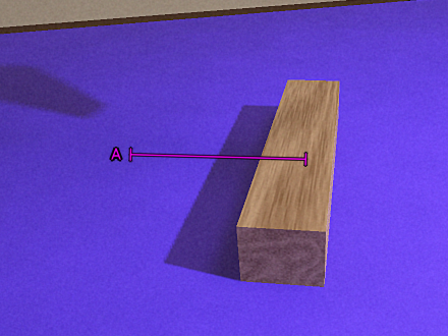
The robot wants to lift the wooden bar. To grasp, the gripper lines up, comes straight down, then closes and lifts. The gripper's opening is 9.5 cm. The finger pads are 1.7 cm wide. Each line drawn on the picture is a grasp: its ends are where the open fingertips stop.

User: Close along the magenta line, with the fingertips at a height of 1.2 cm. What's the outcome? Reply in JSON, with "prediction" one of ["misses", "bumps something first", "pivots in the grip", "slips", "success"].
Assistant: {"prediction": "bumps something first"}
